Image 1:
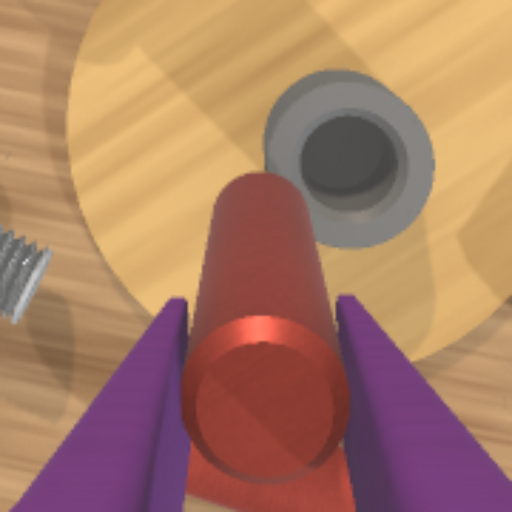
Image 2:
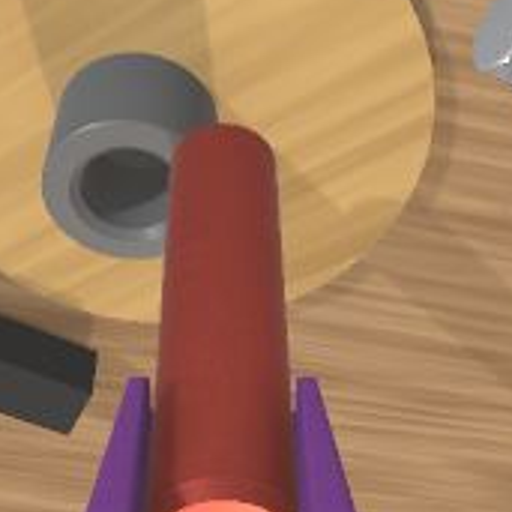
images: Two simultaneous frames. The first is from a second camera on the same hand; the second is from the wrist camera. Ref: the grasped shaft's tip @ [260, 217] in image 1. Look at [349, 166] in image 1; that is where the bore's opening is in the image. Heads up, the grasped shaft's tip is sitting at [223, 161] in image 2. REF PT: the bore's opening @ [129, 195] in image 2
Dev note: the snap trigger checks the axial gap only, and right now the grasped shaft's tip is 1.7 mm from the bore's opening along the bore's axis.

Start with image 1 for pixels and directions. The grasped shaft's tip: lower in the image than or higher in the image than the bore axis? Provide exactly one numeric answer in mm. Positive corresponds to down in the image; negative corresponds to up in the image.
9.5
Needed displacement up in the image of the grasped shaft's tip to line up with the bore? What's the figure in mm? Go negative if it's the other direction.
9.5
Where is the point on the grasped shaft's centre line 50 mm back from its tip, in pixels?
[262, 322]
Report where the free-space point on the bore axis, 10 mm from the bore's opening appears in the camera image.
[356, 178]
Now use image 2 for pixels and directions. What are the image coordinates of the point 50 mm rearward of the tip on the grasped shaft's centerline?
[223, 384]
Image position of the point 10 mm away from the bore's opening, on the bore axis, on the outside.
[125, 231]
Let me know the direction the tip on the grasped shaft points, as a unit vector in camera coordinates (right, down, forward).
[-0.01, -0.71, 0.70]
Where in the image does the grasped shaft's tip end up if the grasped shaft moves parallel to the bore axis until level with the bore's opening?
[223, 155]
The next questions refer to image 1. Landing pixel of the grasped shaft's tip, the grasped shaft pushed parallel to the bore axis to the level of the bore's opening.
[260, 214]
